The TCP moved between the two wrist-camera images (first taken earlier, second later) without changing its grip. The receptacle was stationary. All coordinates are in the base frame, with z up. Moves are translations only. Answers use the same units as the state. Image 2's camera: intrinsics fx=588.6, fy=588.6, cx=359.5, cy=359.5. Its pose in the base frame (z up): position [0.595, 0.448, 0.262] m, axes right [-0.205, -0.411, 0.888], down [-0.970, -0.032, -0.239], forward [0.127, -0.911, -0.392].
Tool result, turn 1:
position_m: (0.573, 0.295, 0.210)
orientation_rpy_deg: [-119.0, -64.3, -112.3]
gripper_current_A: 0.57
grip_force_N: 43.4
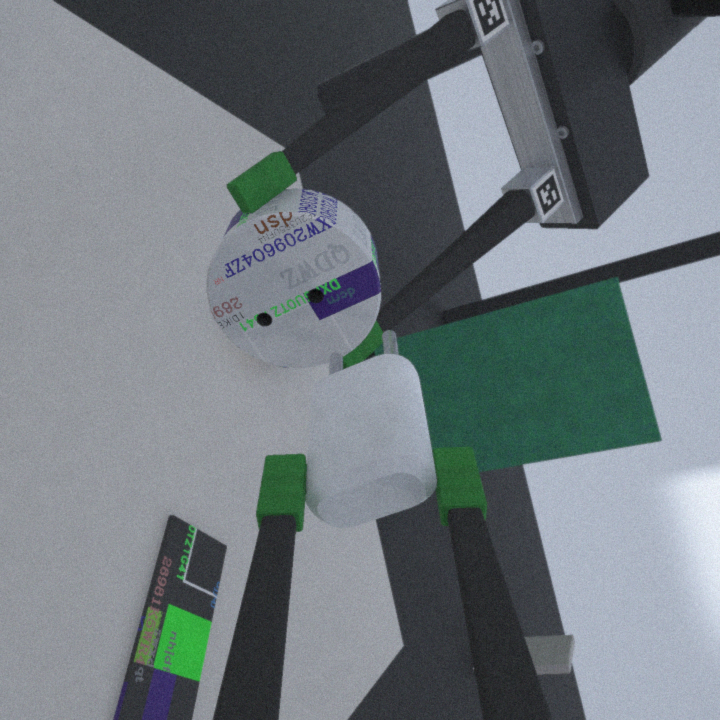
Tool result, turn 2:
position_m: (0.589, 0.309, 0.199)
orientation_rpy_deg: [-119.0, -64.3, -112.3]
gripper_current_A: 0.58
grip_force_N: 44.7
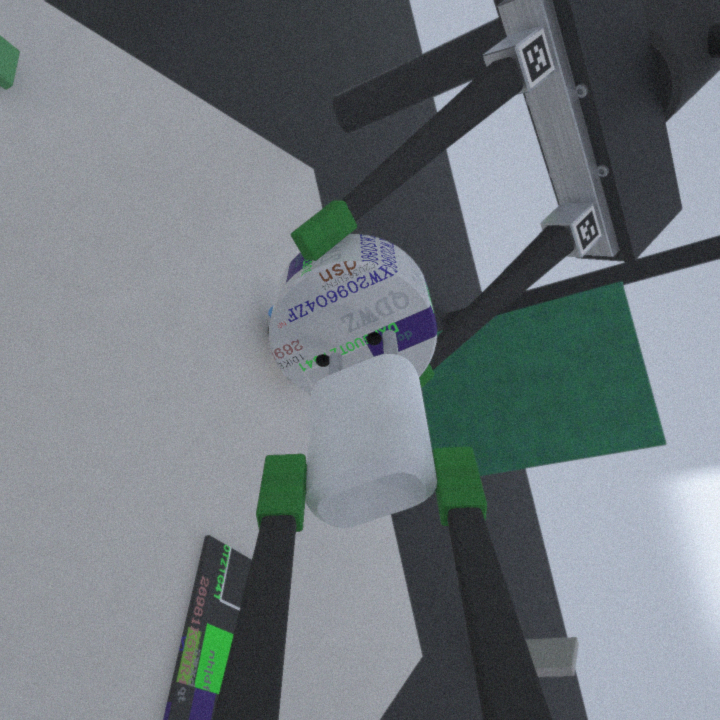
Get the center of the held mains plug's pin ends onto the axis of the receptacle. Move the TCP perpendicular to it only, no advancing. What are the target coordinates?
(0.587, 0.309, 0.193)
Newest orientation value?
[-119.0, -64.3, -112.3]
